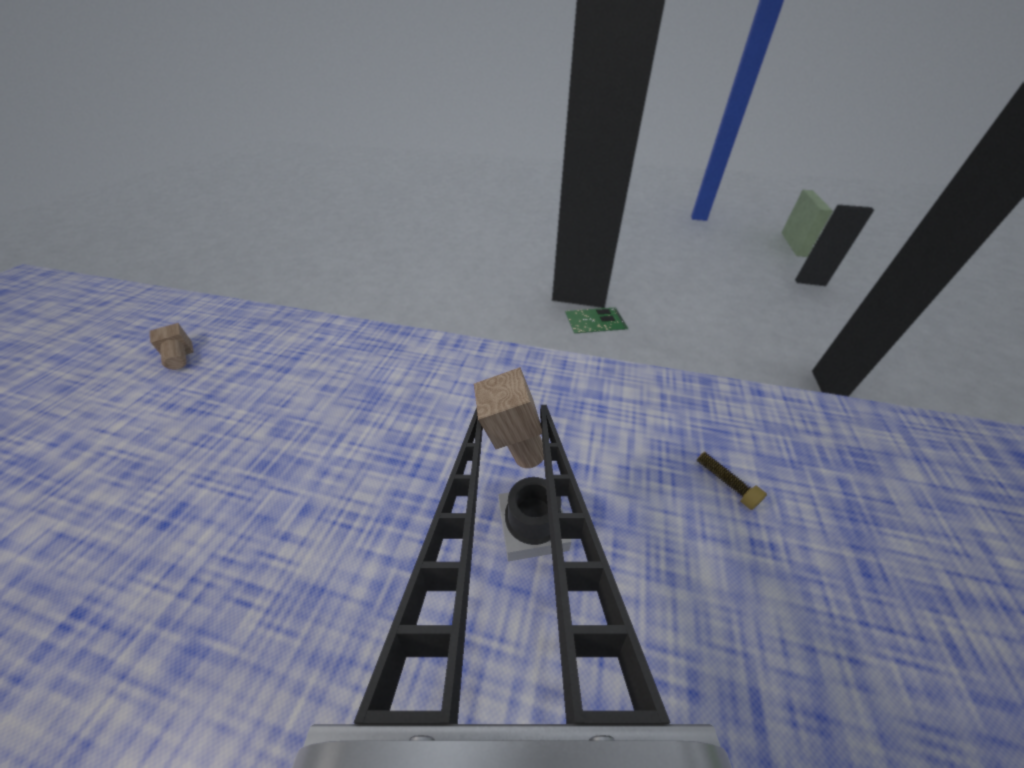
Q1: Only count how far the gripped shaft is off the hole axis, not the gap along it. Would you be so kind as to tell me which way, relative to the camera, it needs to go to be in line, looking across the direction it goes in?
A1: Toward the camera
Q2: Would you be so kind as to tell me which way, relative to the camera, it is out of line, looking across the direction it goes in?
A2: Away from the camera
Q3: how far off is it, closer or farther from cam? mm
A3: farther, 5 mm
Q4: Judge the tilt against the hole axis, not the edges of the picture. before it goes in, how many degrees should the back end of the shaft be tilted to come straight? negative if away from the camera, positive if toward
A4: -3°
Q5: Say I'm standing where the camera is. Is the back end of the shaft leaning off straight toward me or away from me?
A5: Toward
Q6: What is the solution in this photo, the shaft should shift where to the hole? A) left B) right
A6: B
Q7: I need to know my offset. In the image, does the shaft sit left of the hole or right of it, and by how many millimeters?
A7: Left of it, 4 mm
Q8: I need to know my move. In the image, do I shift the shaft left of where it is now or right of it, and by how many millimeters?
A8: Right of it, 4 mm
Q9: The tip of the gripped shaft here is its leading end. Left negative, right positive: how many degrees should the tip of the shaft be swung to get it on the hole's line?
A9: -17°
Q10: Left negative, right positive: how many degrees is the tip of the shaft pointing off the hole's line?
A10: 17°
